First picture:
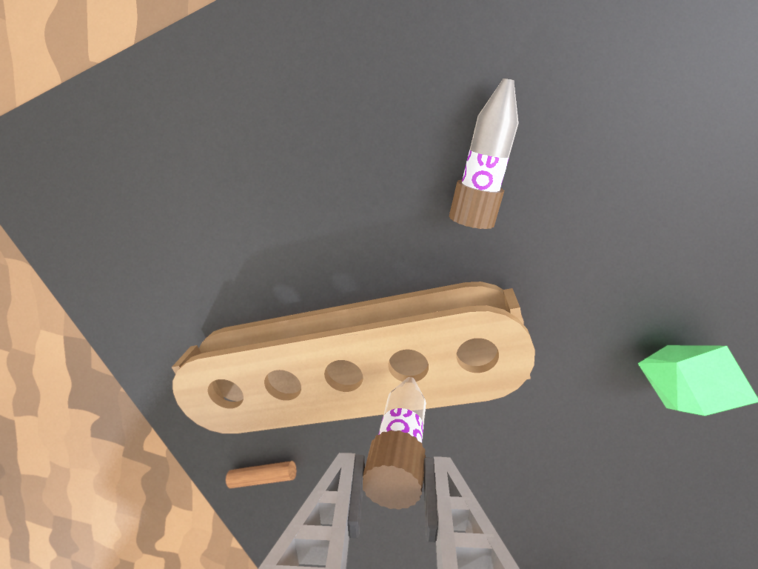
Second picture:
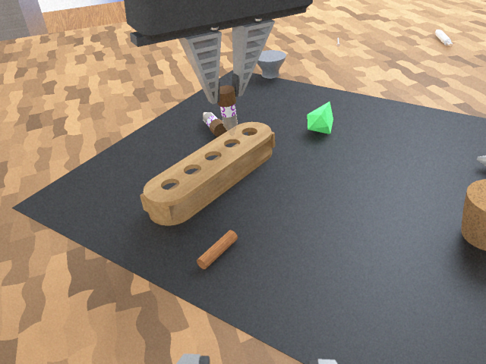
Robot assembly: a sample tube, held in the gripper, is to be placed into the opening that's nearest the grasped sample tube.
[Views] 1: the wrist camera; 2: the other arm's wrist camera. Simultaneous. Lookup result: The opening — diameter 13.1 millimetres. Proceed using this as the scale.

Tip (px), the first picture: (410, 380)
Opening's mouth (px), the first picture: (408, 366)
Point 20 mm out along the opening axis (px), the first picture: (405, 409)
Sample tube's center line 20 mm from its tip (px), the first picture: (402, 427)
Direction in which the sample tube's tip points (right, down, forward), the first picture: [0.18, -0.42, 0.89]
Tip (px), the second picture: (232, 134)
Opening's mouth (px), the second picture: (232, 143)
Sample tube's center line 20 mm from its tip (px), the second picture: (228, 112)
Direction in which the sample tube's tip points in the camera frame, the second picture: [0.12, 0.78, 0.62]
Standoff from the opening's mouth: 7.3 mm
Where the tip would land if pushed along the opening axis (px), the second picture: (232, 142)
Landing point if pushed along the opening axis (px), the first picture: (411, 366)

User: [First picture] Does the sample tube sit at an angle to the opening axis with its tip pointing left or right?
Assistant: Right

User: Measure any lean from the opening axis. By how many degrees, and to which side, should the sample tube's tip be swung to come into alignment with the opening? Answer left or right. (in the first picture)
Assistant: 4 degrees, left

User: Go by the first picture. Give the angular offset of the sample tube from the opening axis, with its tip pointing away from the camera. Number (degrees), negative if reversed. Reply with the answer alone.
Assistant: 0

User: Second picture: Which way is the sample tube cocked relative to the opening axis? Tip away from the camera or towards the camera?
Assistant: Away
